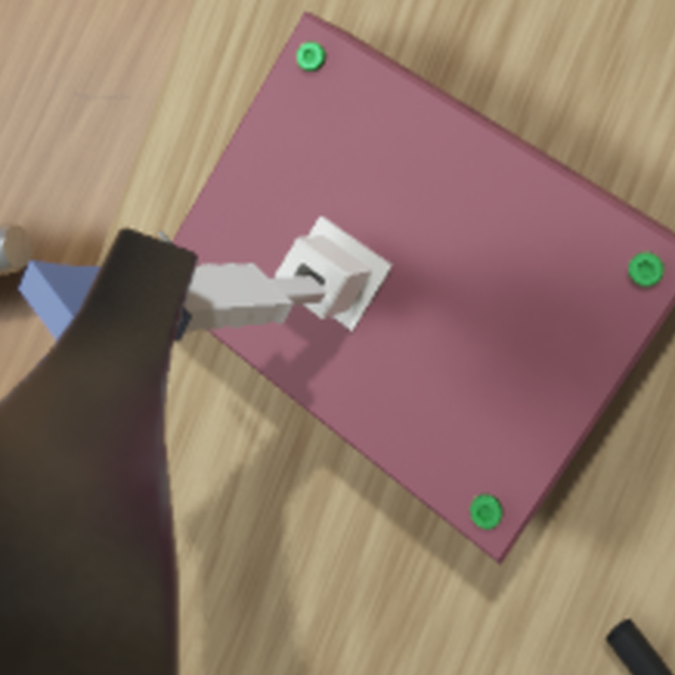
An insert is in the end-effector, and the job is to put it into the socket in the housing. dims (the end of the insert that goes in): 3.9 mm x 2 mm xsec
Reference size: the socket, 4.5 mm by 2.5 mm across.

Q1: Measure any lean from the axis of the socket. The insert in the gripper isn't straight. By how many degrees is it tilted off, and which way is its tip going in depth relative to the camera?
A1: 19°, tip toward the camera
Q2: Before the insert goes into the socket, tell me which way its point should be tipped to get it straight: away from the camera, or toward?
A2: Away
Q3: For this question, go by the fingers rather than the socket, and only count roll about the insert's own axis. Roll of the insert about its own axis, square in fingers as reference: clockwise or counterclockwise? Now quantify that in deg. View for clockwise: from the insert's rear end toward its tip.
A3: Unclear from this view: probably between 4 degrees clockwise and 24 degrees counterclockwise. I'd look again from closer, or from another side.
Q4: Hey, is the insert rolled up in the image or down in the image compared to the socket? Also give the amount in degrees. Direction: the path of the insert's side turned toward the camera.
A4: Hard to tell from this view: somewhere between 9 degrees up and 19 degrees down. A closer look or another angle would help.
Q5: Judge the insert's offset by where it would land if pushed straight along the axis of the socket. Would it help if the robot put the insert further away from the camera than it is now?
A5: Yes
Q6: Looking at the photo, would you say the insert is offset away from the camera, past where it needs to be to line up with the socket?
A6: No
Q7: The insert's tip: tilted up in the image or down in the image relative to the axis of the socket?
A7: Down
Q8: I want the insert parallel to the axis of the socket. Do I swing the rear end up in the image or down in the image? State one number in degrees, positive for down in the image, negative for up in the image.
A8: +6
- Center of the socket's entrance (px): [309, 278]
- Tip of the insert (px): [315, 289]
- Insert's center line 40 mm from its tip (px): [59, 305]
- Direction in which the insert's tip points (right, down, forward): [0.65, 0.09, 0.76]
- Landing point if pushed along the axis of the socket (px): [321, 288]
